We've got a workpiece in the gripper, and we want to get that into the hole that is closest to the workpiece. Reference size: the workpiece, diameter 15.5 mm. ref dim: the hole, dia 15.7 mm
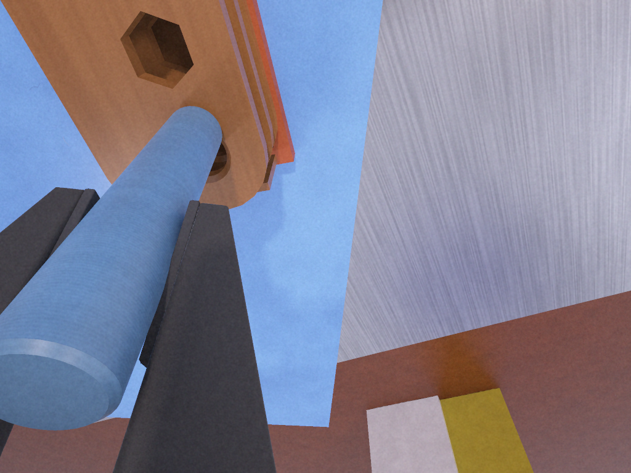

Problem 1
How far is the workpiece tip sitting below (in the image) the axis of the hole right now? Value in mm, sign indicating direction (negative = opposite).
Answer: -8.8

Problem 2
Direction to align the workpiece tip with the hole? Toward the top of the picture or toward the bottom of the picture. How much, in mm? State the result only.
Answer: Down, 8.8 mm

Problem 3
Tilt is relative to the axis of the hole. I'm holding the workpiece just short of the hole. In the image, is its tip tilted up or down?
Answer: Down

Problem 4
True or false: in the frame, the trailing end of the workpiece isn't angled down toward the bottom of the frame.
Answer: True

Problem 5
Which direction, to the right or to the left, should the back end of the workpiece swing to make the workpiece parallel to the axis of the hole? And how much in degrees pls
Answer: Left, 6°

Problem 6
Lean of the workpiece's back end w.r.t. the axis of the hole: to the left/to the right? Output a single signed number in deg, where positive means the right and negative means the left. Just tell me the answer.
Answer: 6
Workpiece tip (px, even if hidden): (195, 131)
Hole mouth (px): (200, 156)
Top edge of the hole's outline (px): (196, 132)
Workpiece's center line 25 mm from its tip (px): (176, 165)
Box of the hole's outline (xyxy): [175, 132, 225, 178]
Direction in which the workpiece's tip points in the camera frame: [-0.08, -0.56, 0.83]
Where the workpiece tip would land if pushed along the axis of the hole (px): (197, 129)
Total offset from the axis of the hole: 8.9 mm
